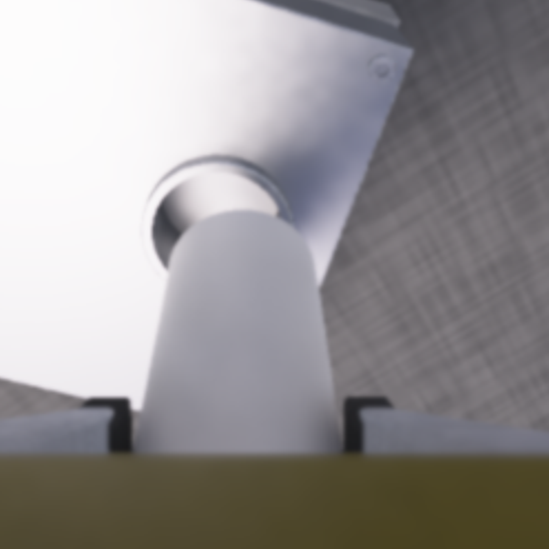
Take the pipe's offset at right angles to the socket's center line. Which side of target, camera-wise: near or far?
Near.
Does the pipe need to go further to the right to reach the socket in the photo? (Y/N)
N
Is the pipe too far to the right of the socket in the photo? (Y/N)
Y
